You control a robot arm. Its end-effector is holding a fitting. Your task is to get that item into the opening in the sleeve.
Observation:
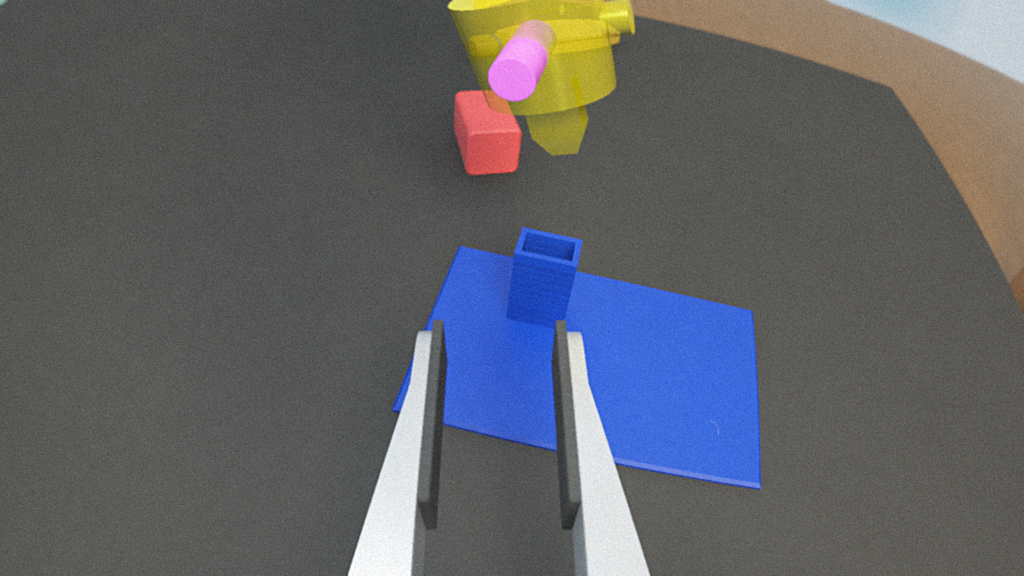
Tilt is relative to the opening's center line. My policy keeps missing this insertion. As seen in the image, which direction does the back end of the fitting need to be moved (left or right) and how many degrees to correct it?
Right, 21 degrees
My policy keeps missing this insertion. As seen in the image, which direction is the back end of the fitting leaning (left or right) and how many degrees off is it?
Left, 21 degrees
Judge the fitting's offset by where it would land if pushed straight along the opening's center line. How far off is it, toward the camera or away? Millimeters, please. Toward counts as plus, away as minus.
-5.3 mm
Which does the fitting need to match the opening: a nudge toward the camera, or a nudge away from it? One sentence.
It needs a nudge toward the camera.
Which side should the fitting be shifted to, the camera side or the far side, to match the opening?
The camera side, 5.3 mm.
